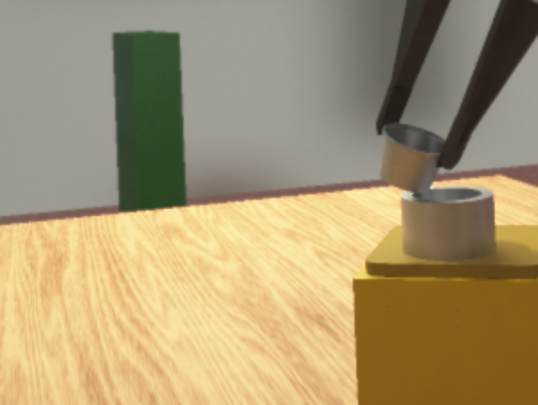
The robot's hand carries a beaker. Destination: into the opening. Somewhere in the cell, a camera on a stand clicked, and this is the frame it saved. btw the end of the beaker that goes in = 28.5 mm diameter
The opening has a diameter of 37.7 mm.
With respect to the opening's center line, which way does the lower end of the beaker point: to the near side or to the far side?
Far side
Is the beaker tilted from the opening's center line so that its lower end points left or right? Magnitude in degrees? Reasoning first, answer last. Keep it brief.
Lower end at [404, 180]
20 mm back along its center line: [415, 146]
If it were straight, that would be at [402, 143]
The difference has a component of 12.3 px right
At about 1.86 px/mm, that's 12.3 / 1.86 = 6.6 mm
Its back end leans asin(6.6 / 20) = 19° that way, so its lower end points left
Answer: Left, 19°
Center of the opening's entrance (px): [447, 193]
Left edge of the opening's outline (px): [412, 195]
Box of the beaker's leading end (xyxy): [379, 167, 429, 192]
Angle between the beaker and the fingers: 9°
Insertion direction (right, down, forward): [0.04, 1.00, -0.01]
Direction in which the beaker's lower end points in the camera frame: [-0.28, 0.94, 0.21]
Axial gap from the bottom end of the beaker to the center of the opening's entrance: 8.1 mm
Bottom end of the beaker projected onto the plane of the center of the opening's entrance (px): [405, 195]
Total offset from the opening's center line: 22.6 mm
